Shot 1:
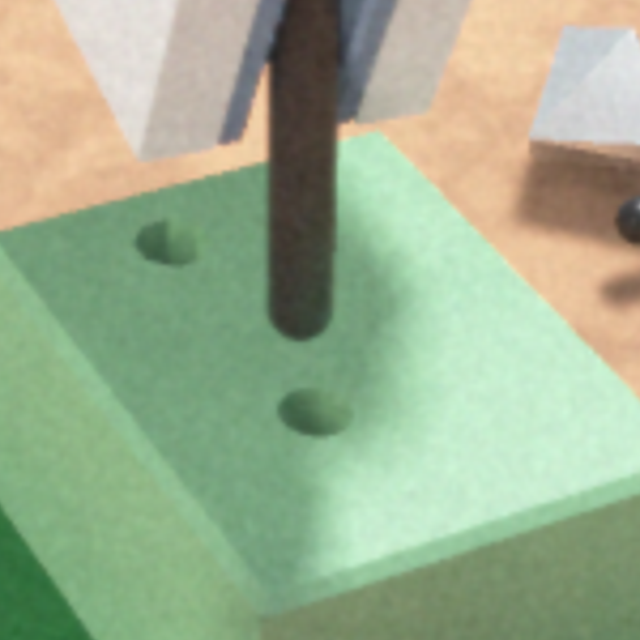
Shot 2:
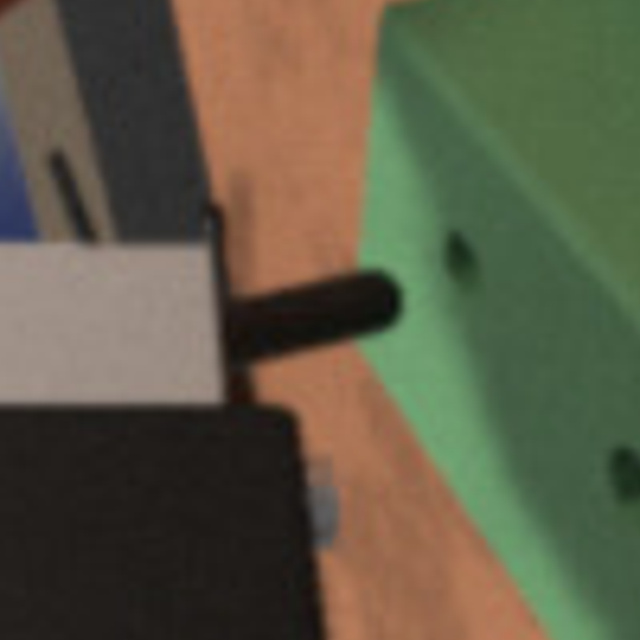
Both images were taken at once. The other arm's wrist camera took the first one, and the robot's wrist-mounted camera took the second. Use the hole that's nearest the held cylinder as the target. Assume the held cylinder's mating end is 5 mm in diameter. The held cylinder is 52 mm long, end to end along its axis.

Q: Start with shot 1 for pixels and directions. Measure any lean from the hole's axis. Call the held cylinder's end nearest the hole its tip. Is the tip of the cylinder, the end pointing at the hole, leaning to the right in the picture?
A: Yes
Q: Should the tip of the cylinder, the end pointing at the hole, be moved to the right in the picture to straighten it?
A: No
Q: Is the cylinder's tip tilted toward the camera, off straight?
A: No.
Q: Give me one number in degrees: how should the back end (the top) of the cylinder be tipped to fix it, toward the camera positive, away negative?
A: -2°
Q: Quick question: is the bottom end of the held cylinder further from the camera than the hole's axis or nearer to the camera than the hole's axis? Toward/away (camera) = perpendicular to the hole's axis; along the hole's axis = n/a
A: further
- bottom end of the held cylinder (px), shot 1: (300, 332)
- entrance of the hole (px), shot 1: (315, 412)
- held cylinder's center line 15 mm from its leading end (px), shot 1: (301, 165)
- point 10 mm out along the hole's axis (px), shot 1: (326, 305)
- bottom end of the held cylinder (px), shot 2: (400, 294)
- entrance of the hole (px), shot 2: (462, 266)
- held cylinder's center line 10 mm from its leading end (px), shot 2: (282, 322)
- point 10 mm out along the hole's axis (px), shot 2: (348, 300)
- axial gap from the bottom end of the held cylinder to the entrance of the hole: 7 mm
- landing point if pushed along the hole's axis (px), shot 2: (475, 272)
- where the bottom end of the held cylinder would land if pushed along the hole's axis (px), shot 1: (293, 401)
